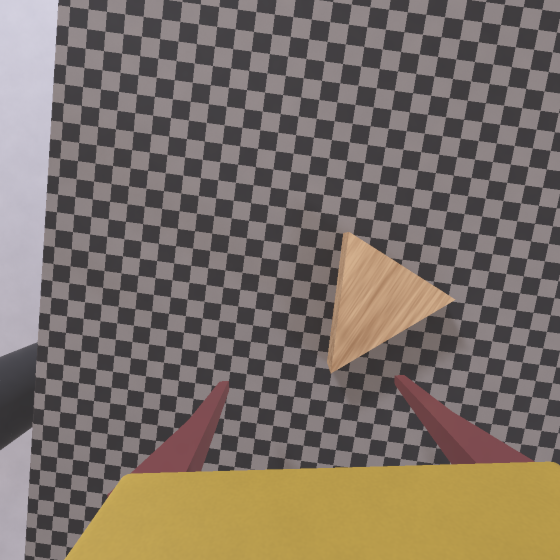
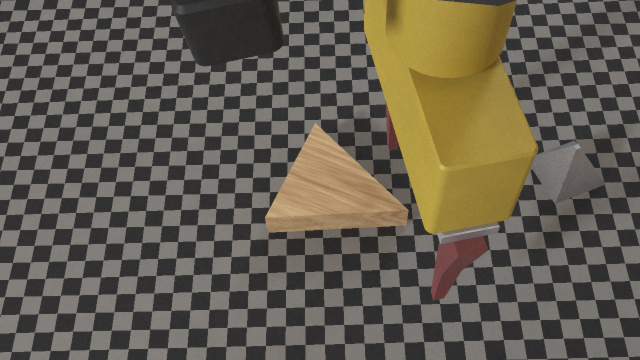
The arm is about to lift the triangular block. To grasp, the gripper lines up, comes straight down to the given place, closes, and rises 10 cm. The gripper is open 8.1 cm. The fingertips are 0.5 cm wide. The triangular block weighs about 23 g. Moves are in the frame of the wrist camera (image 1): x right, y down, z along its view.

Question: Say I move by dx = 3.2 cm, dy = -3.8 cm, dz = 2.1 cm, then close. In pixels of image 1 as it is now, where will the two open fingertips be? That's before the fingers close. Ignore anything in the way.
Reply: (291, 305) and (438, 299)

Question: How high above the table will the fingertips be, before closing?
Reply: 0.6 cm

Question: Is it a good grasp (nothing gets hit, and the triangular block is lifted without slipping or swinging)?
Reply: No.

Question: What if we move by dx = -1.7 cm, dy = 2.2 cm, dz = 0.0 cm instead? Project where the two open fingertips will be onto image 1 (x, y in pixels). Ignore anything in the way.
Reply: (195, 428) and (360, 423)

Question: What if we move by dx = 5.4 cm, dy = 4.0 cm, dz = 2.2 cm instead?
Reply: (331, 443) and (477, 439)

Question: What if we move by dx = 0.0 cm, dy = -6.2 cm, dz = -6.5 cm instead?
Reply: (196, 246) and (469, 234)

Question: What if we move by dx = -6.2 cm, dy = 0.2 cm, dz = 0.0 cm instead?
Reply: (103, 388) and (267, 383)

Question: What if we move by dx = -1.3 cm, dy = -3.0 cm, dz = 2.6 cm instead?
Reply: (212, 317) and (355, 312)
